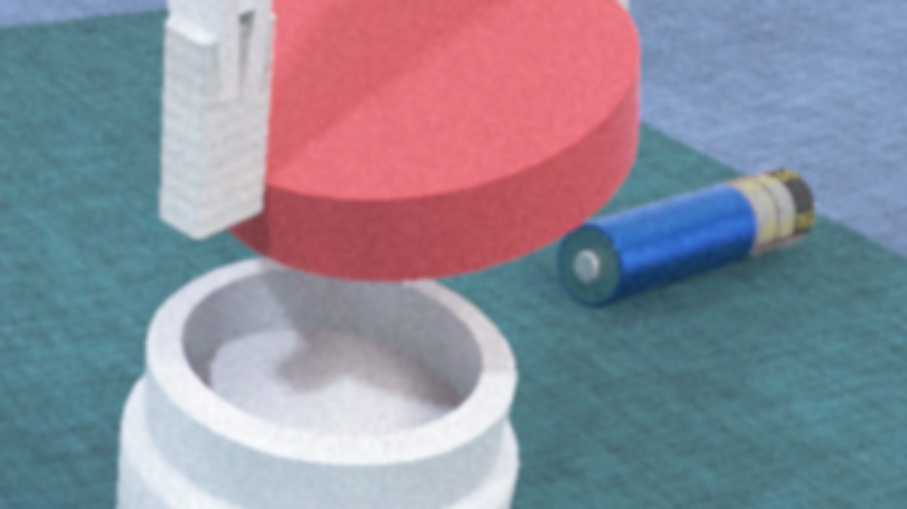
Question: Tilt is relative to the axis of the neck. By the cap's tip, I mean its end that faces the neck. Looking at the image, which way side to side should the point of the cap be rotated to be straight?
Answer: Left

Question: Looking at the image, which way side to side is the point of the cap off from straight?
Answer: Right

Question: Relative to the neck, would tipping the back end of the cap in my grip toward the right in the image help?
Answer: Yes

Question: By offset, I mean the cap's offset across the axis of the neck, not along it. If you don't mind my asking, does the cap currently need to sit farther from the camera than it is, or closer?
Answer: closer

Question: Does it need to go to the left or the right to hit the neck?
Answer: left

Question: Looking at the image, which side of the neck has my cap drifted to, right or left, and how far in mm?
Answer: Right, 7 mm

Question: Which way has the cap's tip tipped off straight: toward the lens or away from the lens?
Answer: Away from the lens, by 8°.

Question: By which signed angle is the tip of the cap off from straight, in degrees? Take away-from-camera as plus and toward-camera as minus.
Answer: +8°
